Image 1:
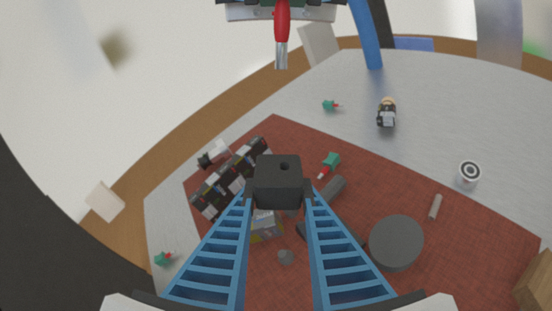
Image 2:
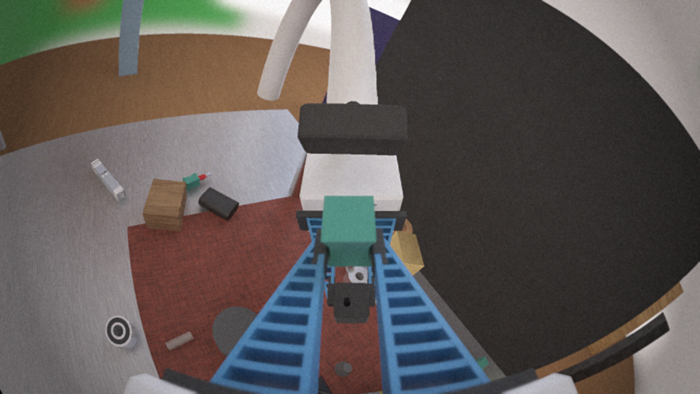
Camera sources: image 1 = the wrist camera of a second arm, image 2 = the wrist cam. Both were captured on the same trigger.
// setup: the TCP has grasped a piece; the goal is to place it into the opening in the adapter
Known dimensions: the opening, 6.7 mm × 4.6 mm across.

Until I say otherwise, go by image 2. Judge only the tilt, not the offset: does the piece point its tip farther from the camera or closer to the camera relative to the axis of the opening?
farther

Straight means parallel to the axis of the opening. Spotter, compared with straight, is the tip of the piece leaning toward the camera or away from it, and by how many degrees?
Away from the camera, 8°

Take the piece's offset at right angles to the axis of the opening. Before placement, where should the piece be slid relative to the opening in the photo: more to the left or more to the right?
It should be slid more to the left.

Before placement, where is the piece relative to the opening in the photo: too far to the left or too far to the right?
It's too far to the right.

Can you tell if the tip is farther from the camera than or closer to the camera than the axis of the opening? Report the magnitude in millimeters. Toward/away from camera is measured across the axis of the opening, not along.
farther, 3 mm

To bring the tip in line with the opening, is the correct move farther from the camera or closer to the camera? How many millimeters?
closer, 3 mm

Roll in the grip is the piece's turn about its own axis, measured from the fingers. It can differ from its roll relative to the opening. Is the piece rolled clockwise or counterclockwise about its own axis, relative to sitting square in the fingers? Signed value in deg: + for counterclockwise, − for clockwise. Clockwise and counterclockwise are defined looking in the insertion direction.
0
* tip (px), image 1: [280, 68]
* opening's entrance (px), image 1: [284, 166]
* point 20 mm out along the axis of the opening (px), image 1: [285, 129]
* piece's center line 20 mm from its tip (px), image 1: [282, 15]
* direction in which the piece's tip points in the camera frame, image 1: [-0.02, 0.89, 0.45]
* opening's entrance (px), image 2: [346, 302]
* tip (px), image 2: [350, 267]
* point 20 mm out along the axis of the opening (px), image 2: [346, 291]
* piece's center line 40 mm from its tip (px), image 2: [349, 230]
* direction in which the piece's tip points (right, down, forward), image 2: [-0.01, 0.58, 0.81]
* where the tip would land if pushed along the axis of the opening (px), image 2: [350, 298]
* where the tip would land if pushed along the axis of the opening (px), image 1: [280, 169]

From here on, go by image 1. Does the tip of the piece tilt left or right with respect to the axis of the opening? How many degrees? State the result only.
left, 1°
